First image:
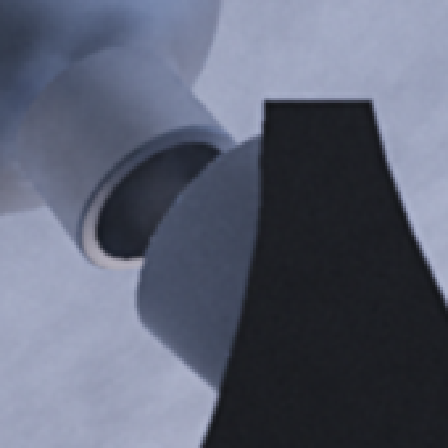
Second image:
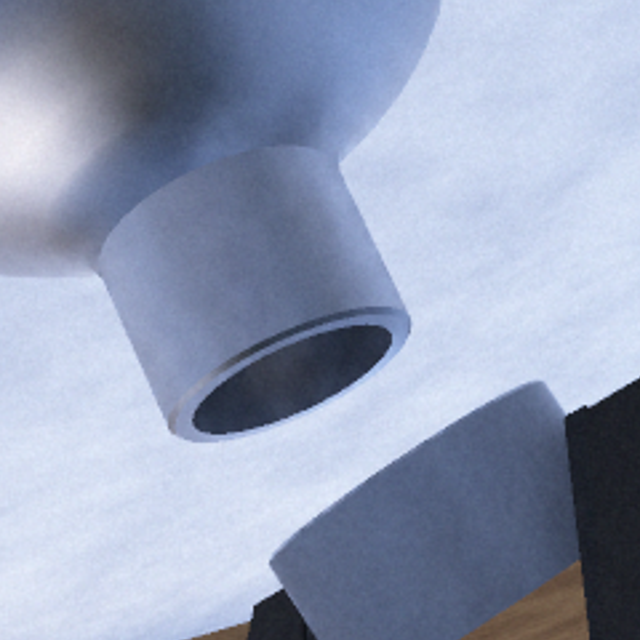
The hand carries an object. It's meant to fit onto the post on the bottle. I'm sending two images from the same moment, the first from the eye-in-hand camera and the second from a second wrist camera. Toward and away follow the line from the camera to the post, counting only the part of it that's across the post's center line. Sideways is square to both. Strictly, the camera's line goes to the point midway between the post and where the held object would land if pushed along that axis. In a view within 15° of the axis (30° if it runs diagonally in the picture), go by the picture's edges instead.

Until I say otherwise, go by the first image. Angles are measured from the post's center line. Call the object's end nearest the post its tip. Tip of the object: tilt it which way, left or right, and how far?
11° to the right
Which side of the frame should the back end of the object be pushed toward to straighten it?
Left
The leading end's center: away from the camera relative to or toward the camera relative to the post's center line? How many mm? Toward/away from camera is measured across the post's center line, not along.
Toward, 4.2 mm
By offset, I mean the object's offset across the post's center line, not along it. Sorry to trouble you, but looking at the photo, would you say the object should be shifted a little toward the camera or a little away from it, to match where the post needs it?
away
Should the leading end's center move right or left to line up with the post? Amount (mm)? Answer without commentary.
Left, 3.0 mm
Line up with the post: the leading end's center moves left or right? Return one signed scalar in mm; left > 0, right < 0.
+3.0
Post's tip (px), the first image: (163, 203)
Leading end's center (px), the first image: (227, 236)
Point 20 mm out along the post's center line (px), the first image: (266, 332)
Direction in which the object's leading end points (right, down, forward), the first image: [-0.69, -0.56, 0.45]
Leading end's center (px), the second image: (404, 472)
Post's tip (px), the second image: (293, 382)
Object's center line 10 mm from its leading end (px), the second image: (476, 581)
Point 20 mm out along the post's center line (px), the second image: (398, 609)
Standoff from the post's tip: 10.8 mm
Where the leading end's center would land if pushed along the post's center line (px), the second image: (346, 349)
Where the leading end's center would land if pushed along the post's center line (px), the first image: (171, 168)
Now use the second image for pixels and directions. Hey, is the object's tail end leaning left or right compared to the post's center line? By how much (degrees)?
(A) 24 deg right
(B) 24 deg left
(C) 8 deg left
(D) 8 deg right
D
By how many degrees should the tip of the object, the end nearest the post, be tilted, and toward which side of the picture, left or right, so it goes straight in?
8° to the right
